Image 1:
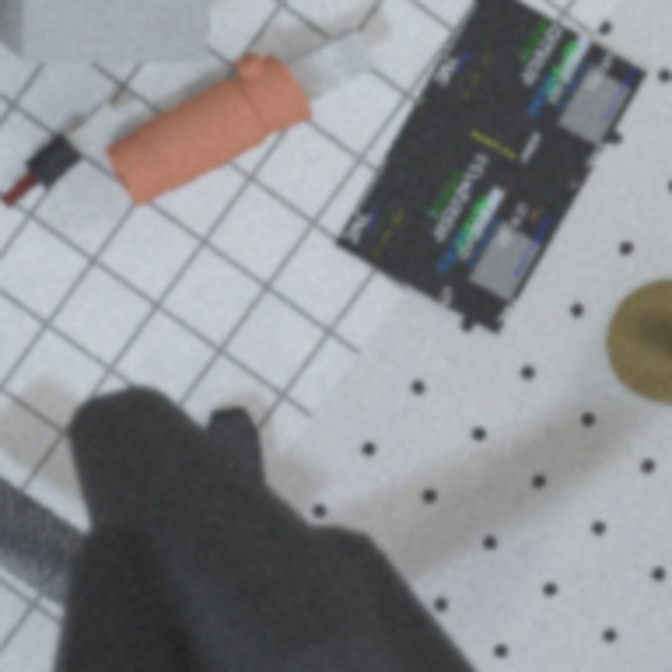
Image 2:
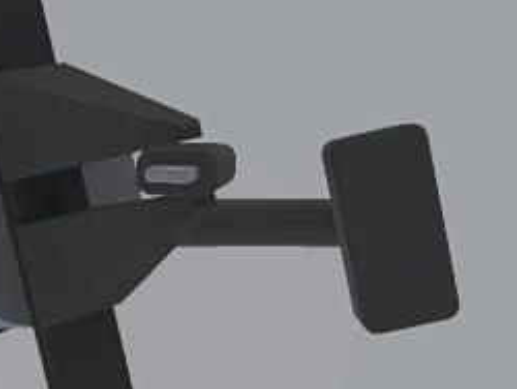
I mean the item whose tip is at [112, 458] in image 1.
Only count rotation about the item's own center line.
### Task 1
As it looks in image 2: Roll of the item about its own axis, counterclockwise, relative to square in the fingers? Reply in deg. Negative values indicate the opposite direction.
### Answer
-14
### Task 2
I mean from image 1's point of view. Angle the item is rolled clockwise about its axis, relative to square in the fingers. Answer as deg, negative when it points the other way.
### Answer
-14
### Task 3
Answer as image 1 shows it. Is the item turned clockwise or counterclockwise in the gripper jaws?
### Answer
Counterclockwise
